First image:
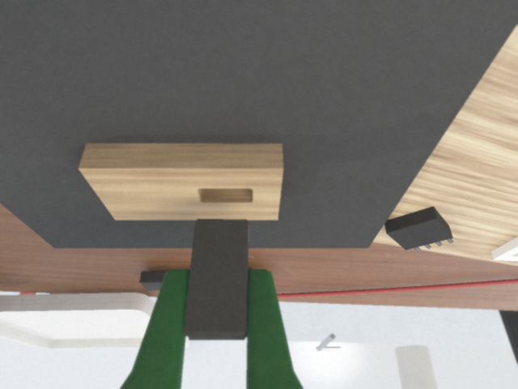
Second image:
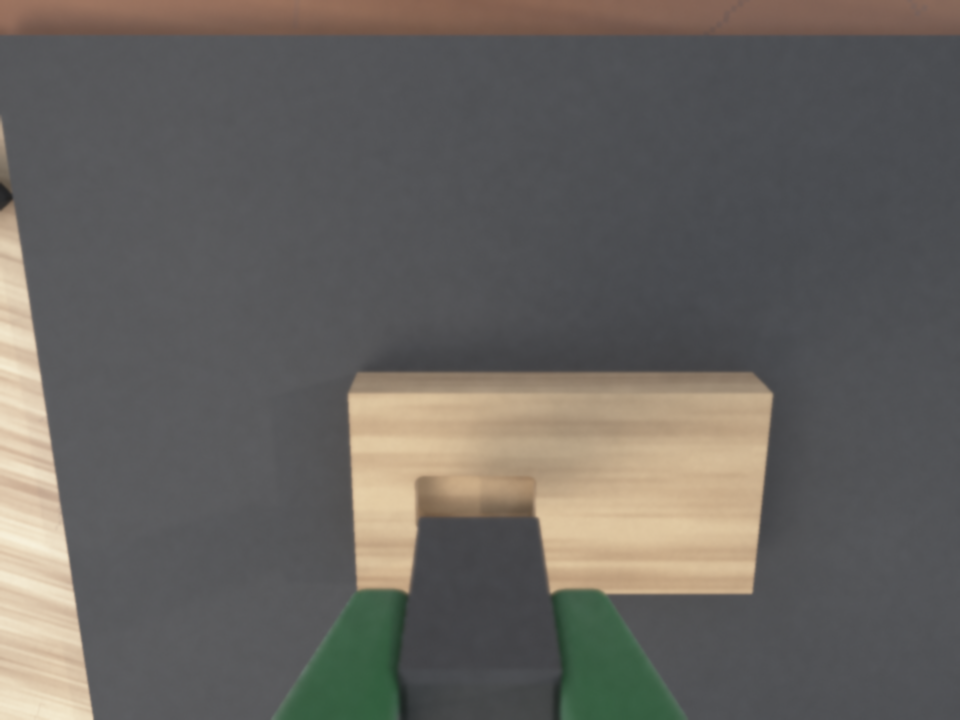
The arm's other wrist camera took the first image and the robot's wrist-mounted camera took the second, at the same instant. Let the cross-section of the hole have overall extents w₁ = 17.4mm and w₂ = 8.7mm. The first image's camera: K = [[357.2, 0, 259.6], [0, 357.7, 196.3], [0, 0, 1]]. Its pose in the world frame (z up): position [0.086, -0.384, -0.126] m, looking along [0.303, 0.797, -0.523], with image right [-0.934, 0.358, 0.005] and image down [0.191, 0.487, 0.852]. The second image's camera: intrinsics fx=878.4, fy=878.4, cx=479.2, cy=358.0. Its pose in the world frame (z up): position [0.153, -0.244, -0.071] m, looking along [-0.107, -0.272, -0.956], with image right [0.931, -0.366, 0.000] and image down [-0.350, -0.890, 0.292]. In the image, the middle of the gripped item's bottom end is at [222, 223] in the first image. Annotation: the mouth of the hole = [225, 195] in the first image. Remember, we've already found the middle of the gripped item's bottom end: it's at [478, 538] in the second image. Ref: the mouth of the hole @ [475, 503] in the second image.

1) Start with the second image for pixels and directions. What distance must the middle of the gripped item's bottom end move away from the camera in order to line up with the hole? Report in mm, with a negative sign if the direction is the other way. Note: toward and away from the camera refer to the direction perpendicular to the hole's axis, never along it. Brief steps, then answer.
The second image: tip at [478, 538], hole at [475, 503]
The first image: tip at [222, 223], hole at [225, 195]
Let g be the gap along the axis, d the offset away from the second image's camera, and s the offset to the right in the second image
s ≈ 0.5 mm
In the second image it looks 4.5 mm out along the axis: 0.44 g + 0.9 d = 4.5
In the first image it looks 8.4 mm out along the axis: 0.85 g - 0.52 d + 0.05 s = 8.4
Solving: g = 9.9 mm, d = 0.1 mm
=> -0.1

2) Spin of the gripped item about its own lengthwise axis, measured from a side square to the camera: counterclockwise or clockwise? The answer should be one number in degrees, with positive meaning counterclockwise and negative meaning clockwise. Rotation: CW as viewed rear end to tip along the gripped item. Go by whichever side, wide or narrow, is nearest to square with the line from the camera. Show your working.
Across its tip, its midline runs from [423, 538] to [534, 537]
Square to the camera, that would run from [423, 538] to [534, 537]
So it's rolled about 0°
=> 0
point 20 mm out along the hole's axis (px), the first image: [222, 253]
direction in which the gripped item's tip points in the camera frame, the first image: [0.00, -0.85, 0.53]
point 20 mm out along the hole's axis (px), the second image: [474, 577]
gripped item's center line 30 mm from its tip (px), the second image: [480, 684]
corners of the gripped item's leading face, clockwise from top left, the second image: [422, 517], [534, 517], [534, 558], [423, 558]
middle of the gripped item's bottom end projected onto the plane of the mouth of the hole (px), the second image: [478, 504]
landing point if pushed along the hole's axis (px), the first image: [224, 195]

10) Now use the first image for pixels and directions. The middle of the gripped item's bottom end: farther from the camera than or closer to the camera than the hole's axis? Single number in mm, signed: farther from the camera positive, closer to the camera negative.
0.0
